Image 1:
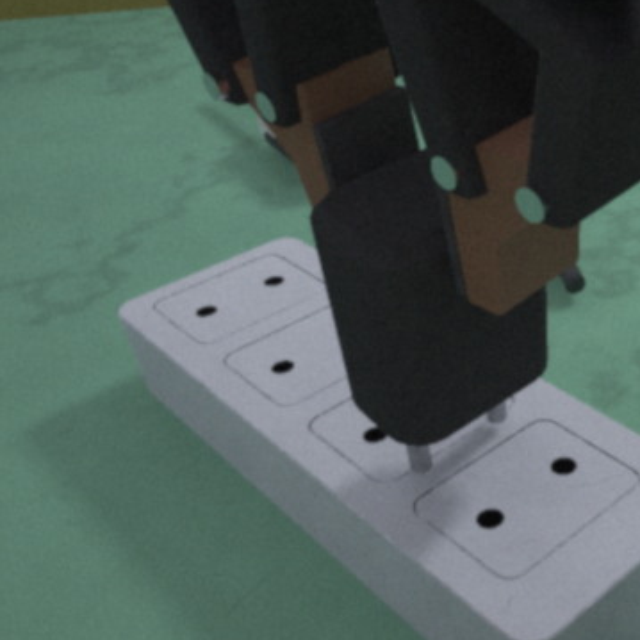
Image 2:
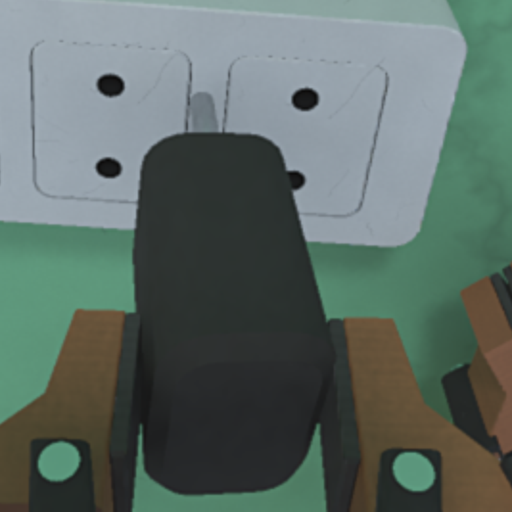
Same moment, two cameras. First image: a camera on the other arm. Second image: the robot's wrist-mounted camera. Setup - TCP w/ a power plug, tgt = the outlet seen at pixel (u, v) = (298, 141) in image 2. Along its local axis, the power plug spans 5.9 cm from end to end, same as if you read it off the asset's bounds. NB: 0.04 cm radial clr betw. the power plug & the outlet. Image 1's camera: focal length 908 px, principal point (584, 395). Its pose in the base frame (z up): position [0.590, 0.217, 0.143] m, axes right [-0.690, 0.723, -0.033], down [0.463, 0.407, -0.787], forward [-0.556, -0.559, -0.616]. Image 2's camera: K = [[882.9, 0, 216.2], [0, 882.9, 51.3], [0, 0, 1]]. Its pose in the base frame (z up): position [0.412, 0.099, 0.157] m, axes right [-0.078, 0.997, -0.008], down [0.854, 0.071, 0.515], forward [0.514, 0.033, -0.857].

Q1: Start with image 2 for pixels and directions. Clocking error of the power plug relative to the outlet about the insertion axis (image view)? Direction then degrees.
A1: CW 2.2 deg
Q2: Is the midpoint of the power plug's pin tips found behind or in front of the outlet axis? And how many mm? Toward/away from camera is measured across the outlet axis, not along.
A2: In front, 2.2 mm
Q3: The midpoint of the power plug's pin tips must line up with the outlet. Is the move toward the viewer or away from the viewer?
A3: Away
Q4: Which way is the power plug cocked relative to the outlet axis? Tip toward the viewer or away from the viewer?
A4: Toward
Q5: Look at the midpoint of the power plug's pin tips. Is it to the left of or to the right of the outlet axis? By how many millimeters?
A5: Left, 19.2 mm
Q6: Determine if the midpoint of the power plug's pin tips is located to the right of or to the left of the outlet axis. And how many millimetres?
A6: Left, 19.2 mm
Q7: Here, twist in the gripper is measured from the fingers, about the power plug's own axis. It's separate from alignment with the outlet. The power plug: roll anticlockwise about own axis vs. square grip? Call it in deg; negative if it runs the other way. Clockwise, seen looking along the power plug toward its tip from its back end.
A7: -5.4
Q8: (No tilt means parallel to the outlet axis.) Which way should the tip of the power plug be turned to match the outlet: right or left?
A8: Right
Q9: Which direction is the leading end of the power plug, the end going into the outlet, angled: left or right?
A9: left
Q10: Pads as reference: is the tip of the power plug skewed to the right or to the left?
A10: Left
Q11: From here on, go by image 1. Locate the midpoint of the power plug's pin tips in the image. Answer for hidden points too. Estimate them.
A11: (459, 441)
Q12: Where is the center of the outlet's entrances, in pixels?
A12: (528, 491)
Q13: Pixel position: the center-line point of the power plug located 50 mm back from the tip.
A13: (434, 234)
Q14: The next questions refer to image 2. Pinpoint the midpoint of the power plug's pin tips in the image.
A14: (195, 140)
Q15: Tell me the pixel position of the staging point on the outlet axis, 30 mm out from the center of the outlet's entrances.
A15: (312, 255)
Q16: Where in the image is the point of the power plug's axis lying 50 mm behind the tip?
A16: (230, 374)
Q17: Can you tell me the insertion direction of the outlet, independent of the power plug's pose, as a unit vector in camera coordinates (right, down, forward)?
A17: [0.01, -0.52, 0.86]
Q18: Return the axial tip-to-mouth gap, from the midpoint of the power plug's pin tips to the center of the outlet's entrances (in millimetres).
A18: 1.5 mm
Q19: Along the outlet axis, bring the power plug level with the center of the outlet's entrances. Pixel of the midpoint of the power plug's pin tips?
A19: (195, 135)
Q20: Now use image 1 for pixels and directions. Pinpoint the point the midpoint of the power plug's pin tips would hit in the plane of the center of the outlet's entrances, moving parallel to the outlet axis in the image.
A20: (460, 447)
